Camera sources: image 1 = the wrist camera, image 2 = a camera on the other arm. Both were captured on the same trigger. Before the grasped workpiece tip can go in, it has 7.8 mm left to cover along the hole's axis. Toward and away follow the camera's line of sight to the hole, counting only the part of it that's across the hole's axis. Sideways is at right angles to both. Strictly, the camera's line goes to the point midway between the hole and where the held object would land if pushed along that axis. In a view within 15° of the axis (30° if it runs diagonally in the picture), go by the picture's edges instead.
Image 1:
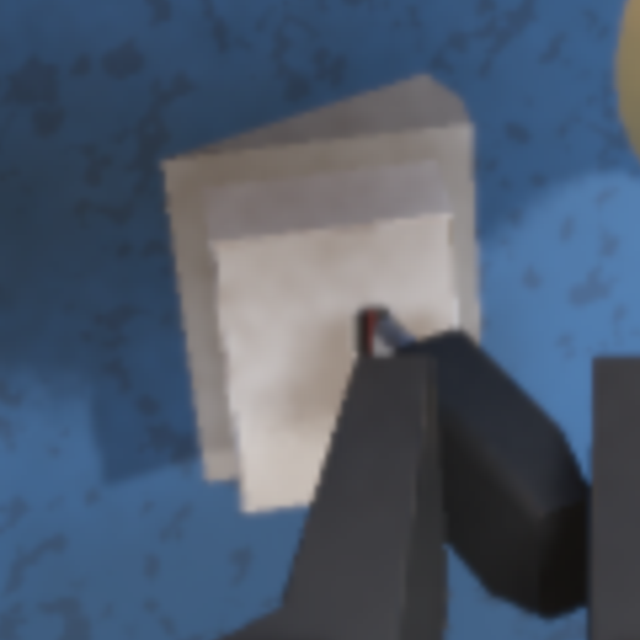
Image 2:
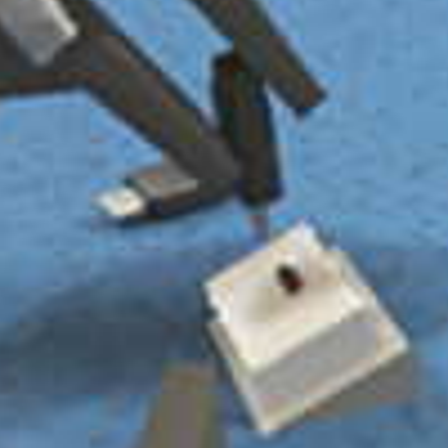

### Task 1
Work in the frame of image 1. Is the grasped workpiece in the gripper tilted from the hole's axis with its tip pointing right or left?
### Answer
left

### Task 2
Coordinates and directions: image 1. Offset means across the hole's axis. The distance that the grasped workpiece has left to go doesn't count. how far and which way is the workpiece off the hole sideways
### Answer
0.8 mm right

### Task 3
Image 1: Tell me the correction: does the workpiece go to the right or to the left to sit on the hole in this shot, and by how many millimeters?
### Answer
To the left, 0.8 millimeters

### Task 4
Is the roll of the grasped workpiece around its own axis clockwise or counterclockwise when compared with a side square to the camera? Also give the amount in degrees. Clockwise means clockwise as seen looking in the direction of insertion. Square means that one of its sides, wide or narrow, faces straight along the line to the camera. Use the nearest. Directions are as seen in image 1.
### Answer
clockwise, 30°

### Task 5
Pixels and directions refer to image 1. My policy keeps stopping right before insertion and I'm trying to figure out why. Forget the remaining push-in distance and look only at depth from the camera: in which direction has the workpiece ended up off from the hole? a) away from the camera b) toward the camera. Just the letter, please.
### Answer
b
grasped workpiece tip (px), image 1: (388, 362)
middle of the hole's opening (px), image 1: (375, 352)
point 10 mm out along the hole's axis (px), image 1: (392, 425)
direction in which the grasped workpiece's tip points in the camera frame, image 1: [-0.51, -0.47, 0.72]
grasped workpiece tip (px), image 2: (261, 228)
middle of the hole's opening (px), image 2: (289, 279)
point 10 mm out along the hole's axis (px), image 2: (261, 231)
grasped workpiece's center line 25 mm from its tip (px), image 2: (236, 76)
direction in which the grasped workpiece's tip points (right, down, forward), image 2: [0.07, 0.81, 0.59]
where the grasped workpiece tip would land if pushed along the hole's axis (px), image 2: (283, 265)
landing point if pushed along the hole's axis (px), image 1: (376, 306)
